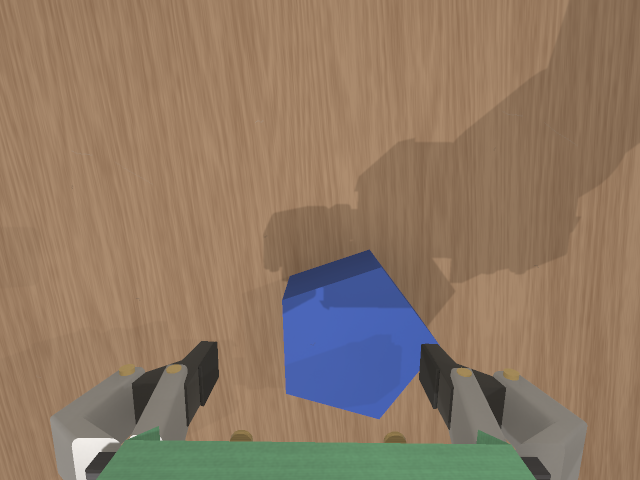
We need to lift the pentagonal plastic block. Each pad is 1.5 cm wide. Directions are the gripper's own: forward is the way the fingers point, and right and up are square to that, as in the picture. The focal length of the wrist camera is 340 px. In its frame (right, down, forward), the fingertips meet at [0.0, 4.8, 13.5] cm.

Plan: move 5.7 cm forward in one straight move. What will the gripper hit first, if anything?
The pentagonal plastic block

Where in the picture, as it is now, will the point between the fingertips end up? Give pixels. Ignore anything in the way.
[319, 306]
